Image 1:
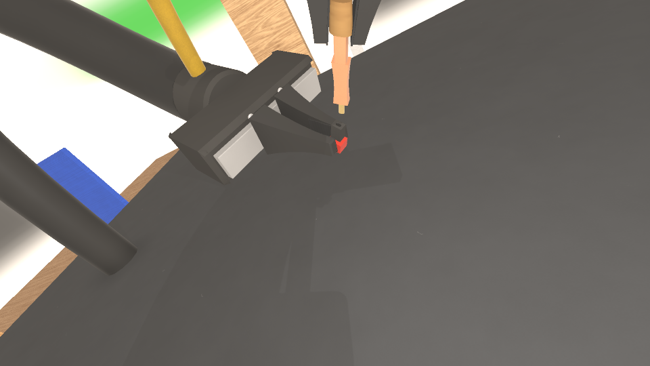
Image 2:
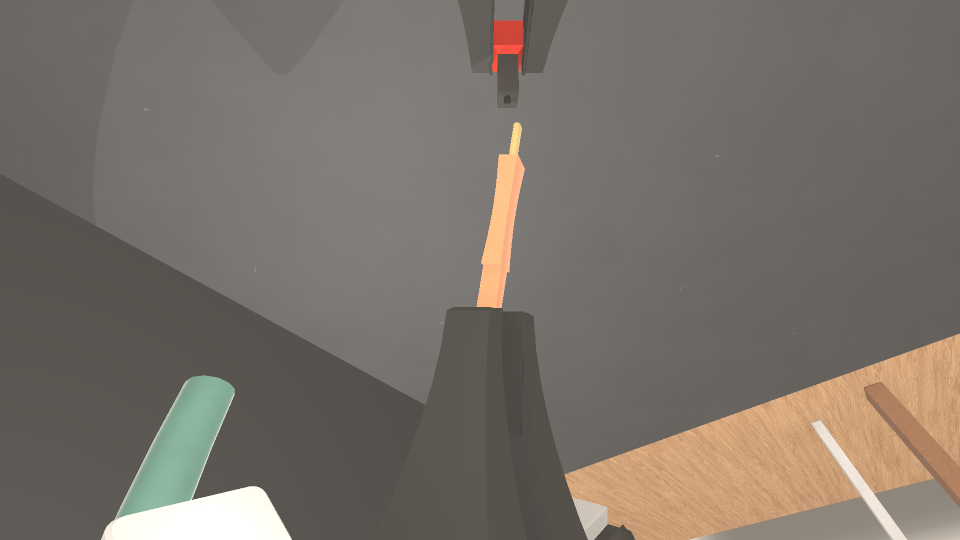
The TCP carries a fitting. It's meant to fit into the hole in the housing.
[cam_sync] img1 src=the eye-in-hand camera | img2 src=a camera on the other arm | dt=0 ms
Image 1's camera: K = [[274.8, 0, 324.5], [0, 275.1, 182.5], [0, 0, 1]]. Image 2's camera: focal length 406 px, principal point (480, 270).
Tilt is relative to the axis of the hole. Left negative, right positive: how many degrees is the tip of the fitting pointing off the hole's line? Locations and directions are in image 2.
9°
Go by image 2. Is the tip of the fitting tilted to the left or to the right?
The tip is tilted to the right.
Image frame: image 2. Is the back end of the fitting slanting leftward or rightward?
It slants leftward.
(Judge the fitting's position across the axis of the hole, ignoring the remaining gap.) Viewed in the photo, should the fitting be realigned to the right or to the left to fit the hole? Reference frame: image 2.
Left
